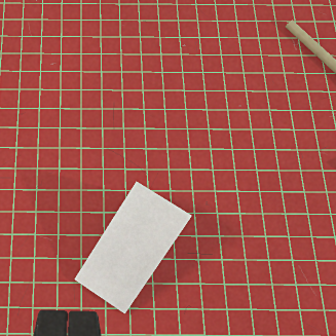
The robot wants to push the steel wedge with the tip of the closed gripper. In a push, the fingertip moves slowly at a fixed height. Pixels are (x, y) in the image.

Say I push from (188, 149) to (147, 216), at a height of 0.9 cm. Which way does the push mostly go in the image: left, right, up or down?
down

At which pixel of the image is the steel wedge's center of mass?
(136, 237)

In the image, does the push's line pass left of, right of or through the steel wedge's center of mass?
Through it

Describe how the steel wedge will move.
It slides along with almost no turn.
